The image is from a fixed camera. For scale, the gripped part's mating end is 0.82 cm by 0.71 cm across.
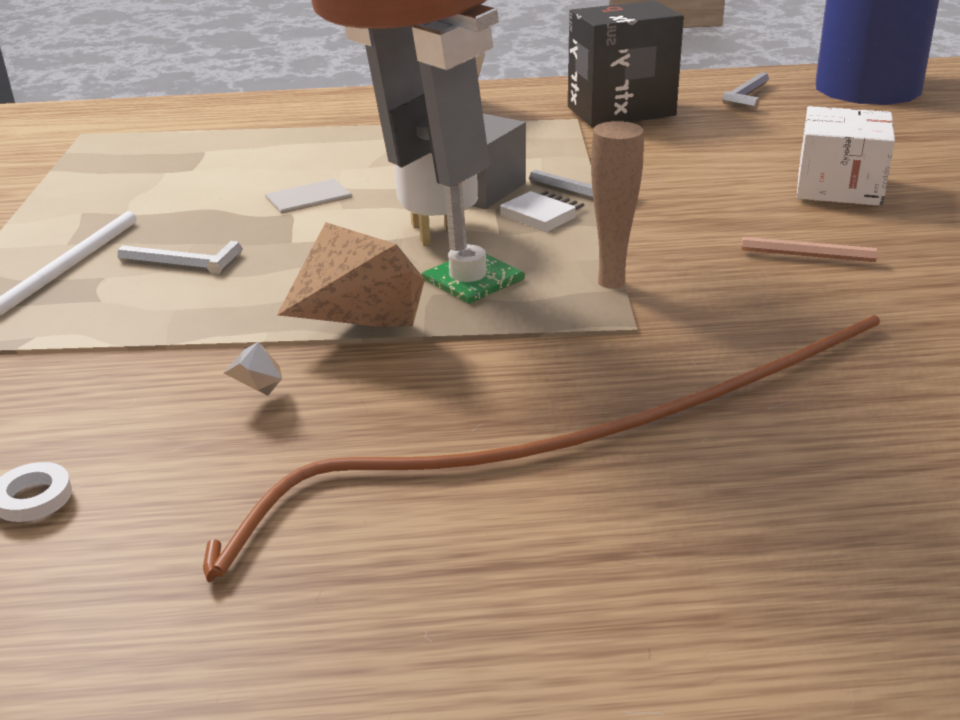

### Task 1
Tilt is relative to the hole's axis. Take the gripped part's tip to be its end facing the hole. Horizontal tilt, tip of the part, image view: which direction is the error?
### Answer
Right
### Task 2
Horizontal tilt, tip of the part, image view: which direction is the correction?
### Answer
Left
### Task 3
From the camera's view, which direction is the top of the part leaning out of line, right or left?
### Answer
Left
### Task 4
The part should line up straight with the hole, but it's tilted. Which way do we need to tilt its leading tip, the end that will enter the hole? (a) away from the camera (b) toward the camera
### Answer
a
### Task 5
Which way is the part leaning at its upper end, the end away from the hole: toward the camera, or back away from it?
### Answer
Back away from it
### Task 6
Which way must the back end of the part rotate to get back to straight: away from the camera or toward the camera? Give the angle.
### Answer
Toward the camera, 13°
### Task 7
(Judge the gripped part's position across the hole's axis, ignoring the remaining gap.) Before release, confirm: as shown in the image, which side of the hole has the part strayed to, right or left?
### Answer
Left
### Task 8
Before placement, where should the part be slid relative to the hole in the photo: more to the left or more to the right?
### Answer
It should be slid more to the right.
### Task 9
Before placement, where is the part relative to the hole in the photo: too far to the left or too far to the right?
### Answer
It's too far to the left.
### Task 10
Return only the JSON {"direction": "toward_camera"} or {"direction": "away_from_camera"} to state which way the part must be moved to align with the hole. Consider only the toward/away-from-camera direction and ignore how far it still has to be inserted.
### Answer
{"direction": "away_from_camera"}
